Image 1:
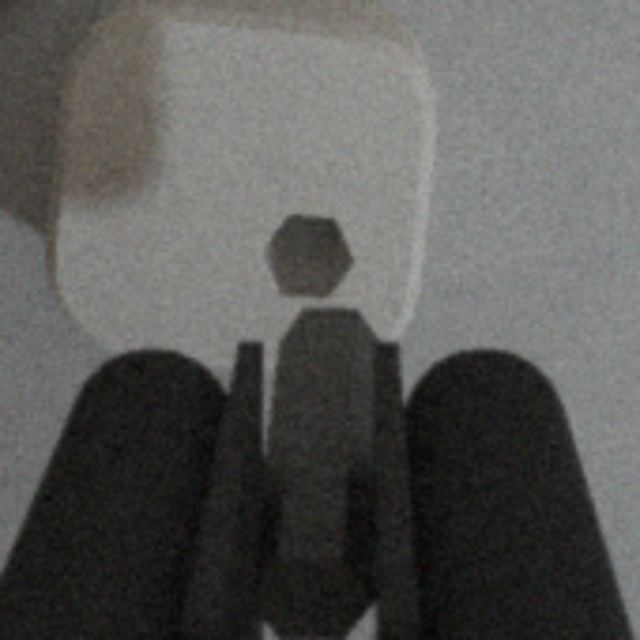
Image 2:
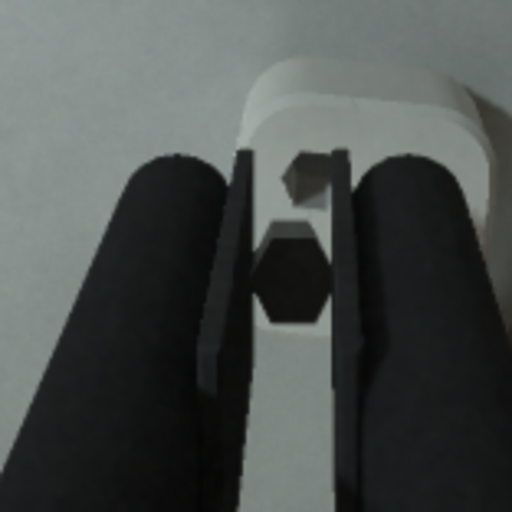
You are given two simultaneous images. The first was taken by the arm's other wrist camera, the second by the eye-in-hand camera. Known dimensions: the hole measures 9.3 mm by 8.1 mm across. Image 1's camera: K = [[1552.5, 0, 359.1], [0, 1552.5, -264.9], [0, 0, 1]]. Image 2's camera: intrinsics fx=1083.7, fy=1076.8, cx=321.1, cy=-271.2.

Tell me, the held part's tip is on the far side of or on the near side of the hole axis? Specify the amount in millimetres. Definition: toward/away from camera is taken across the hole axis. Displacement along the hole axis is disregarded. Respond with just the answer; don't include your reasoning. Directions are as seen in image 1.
0.0 mm

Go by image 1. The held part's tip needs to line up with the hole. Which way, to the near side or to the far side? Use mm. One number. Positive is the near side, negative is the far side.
0.0

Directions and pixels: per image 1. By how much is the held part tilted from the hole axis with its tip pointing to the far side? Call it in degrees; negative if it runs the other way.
-21

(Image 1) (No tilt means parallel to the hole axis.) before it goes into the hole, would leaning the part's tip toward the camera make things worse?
yes

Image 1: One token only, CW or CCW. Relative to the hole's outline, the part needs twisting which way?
CW

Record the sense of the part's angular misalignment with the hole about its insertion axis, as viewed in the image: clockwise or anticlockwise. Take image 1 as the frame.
anticlockwise

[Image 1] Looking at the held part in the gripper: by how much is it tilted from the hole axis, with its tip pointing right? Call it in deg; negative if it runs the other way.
1
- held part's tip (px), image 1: [331, 344]
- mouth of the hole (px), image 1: [307, 257]
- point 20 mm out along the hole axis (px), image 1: [299, 333]
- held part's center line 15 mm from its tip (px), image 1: [319, 485]
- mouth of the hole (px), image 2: [313, 181]
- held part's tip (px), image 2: [290, 254]
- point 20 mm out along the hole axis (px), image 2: [312, 249]
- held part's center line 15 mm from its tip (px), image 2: [291, 268]
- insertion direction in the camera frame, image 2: [0.00, 0.00, 1.00]
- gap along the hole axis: 21.8 mm
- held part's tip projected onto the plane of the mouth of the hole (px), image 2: [294, 179]
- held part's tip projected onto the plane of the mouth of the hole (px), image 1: [335, 259]

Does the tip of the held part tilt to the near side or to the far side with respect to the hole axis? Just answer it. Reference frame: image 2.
far side

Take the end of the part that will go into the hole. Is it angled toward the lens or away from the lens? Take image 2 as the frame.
Away from the lens
